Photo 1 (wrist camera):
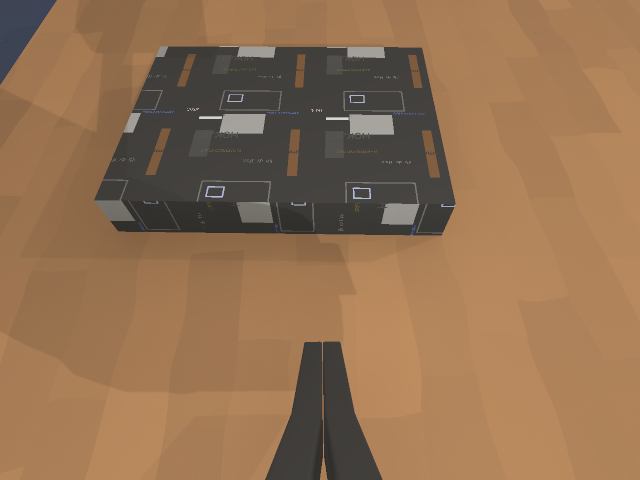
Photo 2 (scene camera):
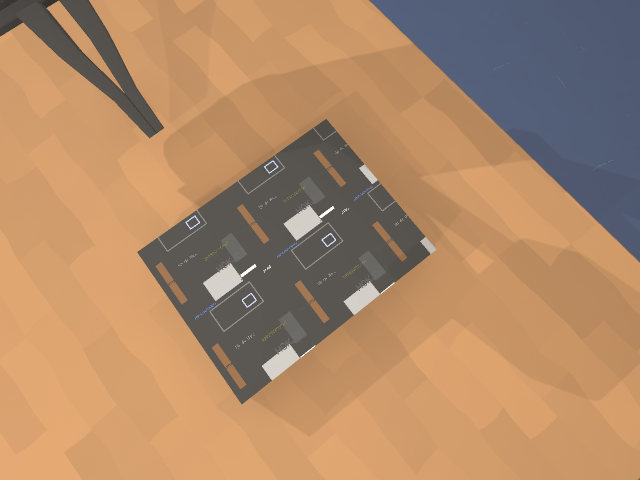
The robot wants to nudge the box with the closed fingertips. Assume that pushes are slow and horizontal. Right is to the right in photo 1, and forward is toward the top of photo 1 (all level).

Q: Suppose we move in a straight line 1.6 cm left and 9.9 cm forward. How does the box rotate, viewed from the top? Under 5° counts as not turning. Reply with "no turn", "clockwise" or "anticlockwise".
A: no turn
